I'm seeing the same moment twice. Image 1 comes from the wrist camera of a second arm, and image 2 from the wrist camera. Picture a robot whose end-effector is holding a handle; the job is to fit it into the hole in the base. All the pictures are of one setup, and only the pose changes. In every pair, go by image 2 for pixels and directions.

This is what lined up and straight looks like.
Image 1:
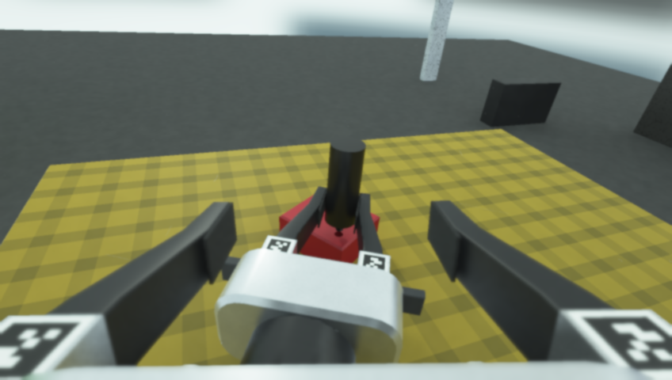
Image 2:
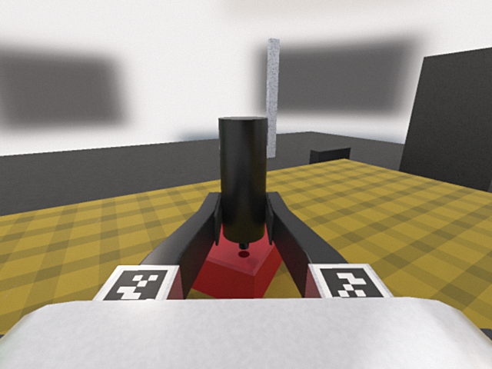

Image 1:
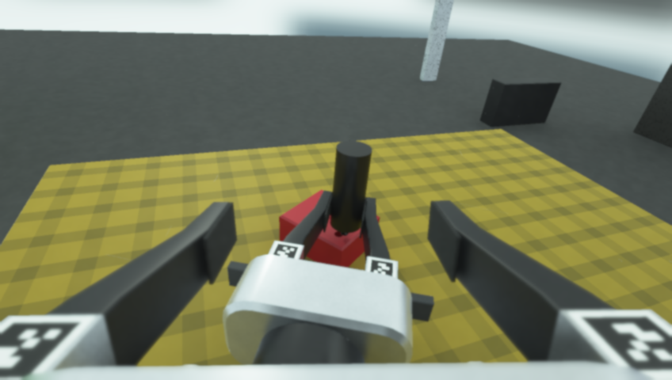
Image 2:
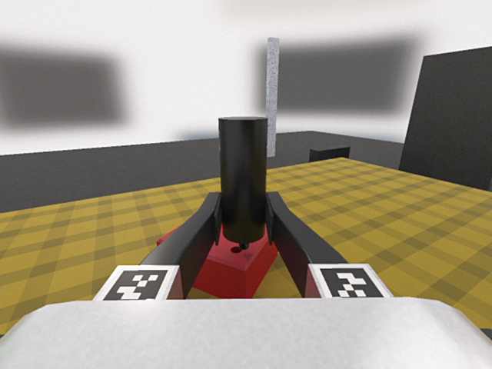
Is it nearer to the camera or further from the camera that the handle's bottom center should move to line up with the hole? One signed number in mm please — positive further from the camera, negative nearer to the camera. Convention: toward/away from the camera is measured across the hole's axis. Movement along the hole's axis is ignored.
1.9
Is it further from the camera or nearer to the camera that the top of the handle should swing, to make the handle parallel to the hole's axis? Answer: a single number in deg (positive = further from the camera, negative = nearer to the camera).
0.0
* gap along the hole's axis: 3.0 mm

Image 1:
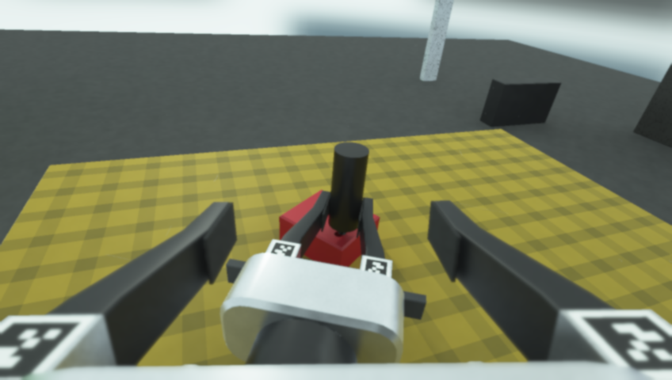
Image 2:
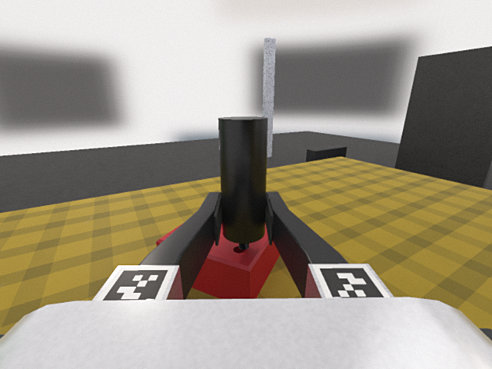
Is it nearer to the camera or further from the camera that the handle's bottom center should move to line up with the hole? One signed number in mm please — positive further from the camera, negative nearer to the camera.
-1.9
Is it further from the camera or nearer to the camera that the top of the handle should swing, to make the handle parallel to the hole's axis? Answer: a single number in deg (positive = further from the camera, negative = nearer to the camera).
0.0
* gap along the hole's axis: 0.2 mm

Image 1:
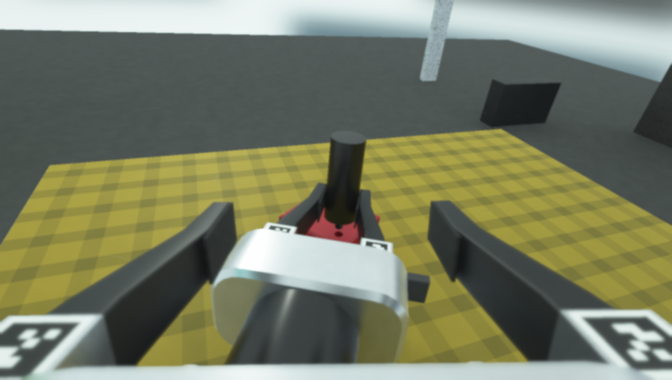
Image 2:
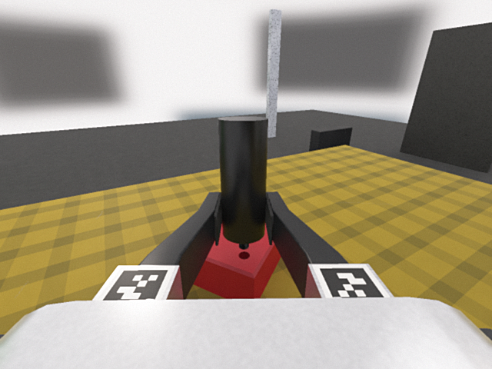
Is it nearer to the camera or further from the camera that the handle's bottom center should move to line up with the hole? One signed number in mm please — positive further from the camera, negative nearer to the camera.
3.1
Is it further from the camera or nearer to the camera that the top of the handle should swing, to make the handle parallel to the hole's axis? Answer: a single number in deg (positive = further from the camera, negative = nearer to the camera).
-3.6
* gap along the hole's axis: 8.9 mm

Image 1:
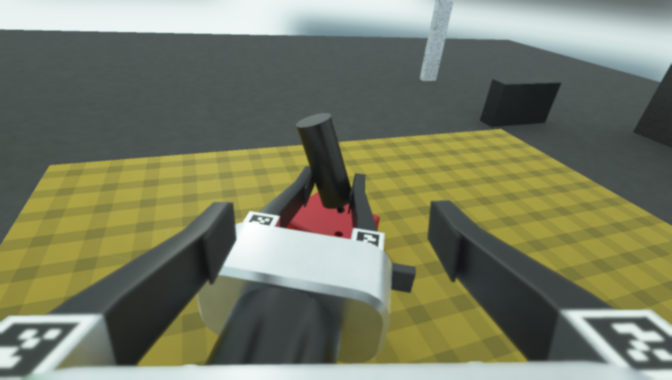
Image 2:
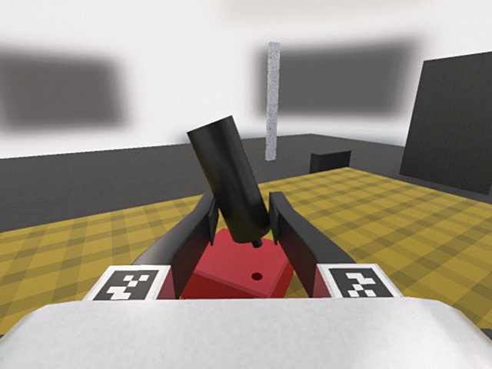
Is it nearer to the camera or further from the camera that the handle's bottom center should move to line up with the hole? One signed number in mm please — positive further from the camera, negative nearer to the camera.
0.1
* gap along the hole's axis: 21.5 mm
